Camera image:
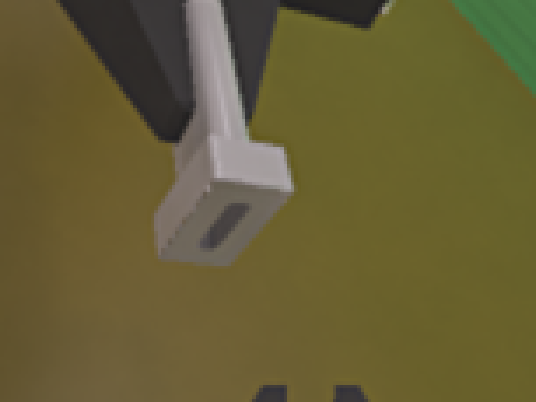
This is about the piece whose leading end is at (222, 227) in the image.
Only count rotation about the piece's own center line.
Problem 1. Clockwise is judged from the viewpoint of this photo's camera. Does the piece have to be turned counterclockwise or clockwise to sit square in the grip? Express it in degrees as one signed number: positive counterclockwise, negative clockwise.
2.2
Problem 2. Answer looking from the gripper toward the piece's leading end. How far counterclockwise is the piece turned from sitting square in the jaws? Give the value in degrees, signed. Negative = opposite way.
2.2
